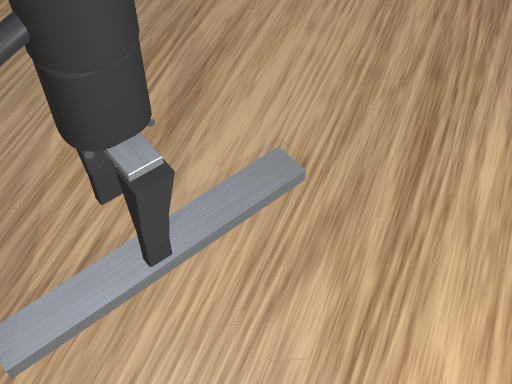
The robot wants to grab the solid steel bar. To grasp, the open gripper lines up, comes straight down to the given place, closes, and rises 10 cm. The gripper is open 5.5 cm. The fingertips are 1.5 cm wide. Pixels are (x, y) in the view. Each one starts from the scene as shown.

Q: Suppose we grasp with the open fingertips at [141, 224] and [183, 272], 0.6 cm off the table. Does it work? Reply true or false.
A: true

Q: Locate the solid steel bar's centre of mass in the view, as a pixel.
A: [161, 248]

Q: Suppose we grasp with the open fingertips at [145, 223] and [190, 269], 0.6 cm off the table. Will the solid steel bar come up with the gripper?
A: Yes

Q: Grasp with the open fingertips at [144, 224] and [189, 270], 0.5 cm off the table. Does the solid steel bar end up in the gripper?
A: Yes.
